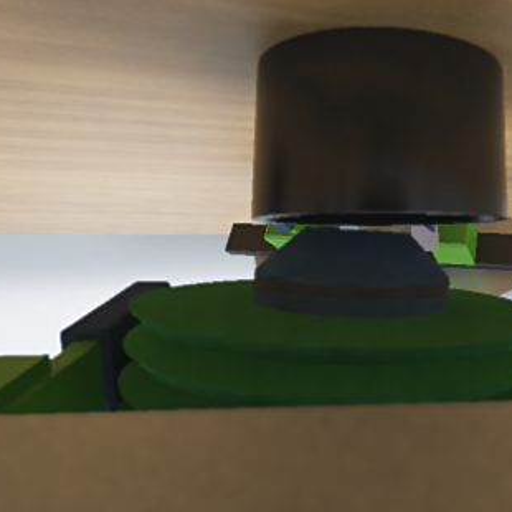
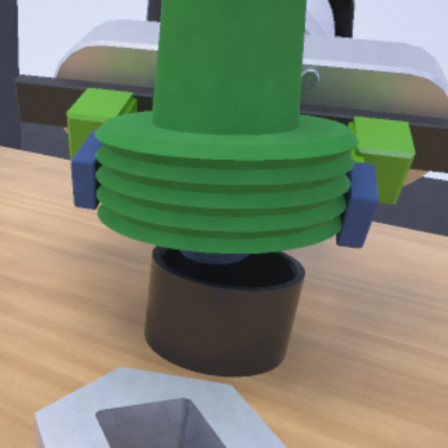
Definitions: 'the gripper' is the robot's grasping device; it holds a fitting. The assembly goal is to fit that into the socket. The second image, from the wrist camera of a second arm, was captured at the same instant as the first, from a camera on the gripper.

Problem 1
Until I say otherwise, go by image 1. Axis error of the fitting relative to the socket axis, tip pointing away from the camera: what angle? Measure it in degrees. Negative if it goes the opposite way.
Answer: -2
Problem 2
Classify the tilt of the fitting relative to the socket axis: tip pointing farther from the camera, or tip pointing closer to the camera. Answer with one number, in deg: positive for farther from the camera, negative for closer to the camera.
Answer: -2
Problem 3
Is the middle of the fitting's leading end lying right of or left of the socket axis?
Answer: Left
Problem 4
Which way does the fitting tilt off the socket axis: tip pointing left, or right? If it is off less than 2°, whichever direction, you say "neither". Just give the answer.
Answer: Right
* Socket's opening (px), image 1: (382, 220)
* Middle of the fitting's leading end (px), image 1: (358, 229)
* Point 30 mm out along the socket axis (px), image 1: (381, 426)
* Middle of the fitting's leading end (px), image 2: (213, 252)
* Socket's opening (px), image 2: (227, 260)
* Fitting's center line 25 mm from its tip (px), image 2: (221, 148)
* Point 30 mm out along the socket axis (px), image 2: (248, 133)
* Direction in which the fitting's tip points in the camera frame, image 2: [-0.01, 0.87, 0.49]
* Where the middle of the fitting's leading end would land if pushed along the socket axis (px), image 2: (213, 257)
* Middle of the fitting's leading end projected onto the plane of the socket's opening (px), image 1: (358, 221)
